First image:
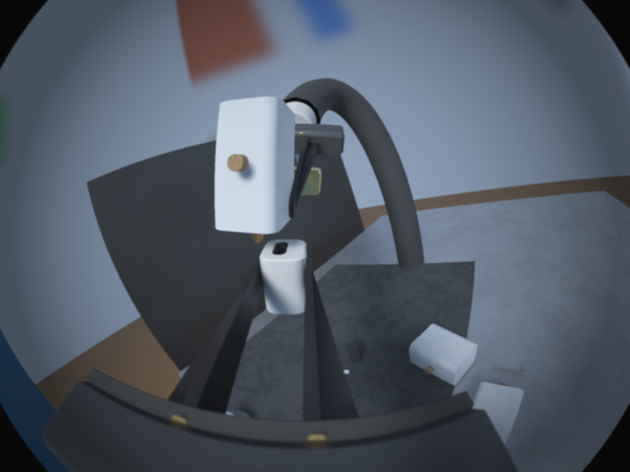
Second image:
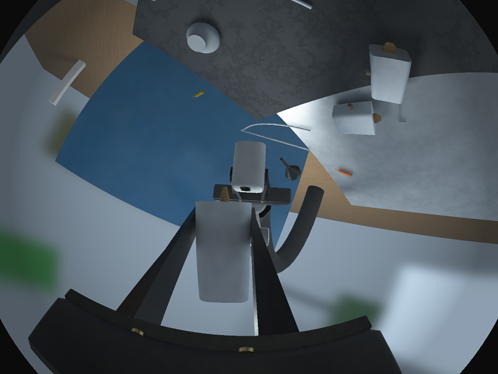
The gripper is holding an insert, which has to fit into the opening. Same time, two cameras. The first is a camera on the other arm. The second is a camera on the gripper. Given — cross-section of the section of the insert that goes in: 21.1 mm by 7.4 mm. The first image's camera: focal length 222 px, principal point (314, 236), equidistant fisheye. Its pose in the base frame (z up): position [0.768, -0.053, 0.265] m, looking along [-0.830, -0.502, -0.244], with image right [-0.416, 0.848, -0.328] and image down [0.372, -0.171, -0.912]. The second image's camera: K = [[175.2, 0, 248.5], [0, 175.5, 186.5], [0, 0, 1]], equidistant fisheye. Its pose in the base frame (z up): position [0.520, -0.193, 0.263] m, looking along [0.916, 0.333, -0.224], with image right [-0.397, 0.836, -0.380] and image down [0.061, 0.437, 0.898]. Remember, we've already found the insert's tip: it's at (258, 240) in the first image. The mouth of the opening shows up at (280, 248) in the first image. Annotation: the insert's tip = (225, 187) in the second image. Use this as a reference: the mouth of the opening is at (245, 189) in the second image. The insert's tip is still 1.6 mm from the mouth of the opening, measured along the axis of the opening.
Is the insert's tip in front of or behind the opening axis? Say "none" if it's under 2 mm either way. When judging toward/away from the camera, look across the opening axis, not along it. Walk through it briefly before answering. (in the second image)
The second image: tip at (225, 187), opening at (245, 189)
The first image: tip at (258, 240), opening at (280, 248)
Let g be the gap along the axis, d the offset away from the second image's camera, and s the offset to the right in the second image
s ≈ -17.4 mm
In the second image it looks 0.0 mm out along the axis: 0.98 g + 0.17 d + 0.01 s = 0.0
In the first image it looks 5.9 mm out along the axis: 0.93 g - 0.35 d - 0.1 s = 5.9
Solving: g = 1.5 mm, d = -7.8 mm
=> in front

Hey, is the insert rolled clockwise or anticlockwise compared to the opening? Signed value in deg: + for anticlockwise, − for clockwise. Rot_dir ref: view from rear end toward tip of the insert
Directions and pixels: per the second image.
-7

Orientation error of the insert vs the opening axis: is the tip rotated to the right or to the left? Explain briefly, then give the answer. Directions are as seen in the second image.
Tip at (225, 187)
50 mm back along its center line: (224, 247)
If it were straight, that would be at (220, 247)
The difference has a component of 3.7 px to the right
At about 1.22 px/mm, that's 3.7 / 1.22 = 3.0 mm
Its rear end leans asin(3.0 / 50) = 3° that way, so its tip points to the left
=> left

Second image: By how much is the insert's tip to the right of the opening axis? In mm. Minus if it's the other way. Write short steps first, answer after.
Tip at (225, 187), opening at (245, 189)
Gap along the axis ≈ 1.6 mm
Pushed straight in, it lands at (225, 185)
Its miss has a component of 20.1 px to the left
Scale that way ≈ 1.16 px/mm
Offset = 20.1 / 1.16 = 17.3 mm
=> -17.3

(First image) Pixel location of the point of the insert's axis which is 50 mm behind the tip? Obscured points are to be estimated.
(258, 166)

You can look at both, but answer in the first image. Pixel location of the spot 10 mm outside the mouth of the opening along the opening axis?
(279, 233)

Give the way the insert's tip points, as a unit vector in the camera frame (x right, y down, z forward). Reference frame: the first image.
[-0.05, 0.95, 0.31]

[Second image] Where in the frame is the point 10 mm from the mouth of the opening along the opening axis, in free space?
(244, 200)

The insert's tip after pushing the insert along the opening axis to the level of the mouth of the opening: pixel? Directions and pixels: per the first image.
(259, 243)

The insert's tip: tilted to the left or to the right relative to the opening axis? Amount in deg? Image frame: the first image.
left, 3°

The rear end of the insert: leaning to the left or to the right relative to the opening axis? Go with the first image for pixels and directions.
right
